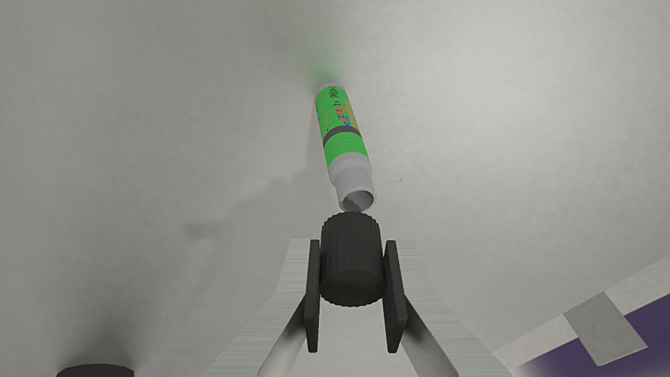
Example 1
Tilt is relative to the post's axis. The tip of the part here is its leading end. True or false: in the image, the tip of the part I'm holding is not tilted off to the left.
True
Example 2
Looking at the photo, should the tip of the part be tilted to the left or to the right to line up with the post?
To the left.
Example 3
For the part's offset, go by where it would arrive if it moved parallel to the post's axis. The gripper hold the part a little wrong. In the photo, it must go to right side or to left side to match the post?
Right side
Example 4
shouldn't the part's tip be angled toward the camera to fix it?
yes
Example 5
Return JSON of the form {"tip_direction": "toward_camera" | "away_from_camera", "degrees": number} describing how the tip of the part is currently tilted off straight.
{"tip_direction": "away_from_camera", "degrees": 5}
